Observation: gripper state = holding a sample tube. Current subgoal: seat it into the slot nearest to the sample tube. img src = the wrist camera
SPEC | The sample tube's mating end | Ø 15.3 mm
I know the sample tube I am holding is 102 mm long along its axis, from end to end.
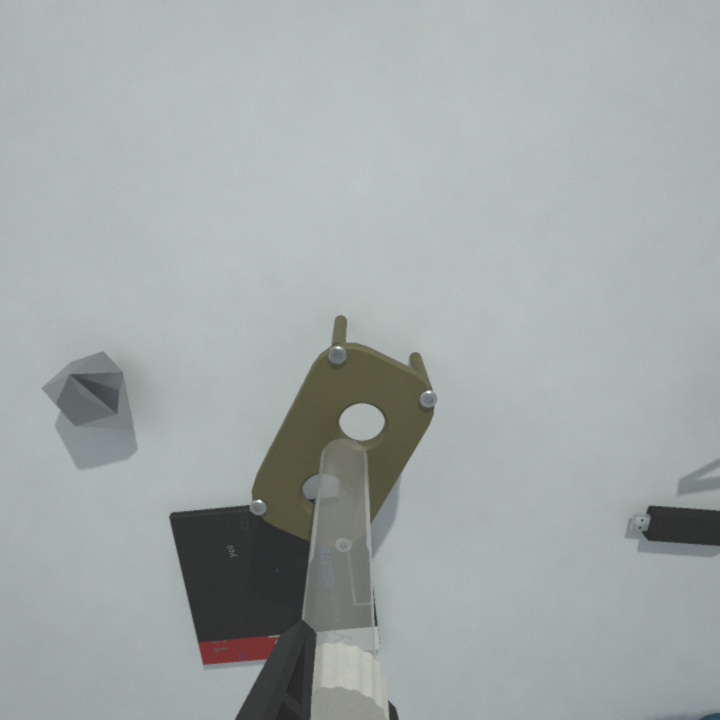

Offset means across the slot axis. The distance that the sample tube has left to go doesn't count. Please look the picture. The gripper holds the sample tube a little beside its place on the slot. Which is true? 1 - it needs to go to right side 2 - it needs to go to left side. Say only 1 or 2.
1
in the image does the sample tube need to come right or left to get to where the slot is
right
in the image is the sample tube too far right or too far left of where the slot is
too far left
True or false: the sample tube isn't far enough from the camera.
False
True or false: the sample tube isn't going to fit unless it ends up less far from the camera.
True
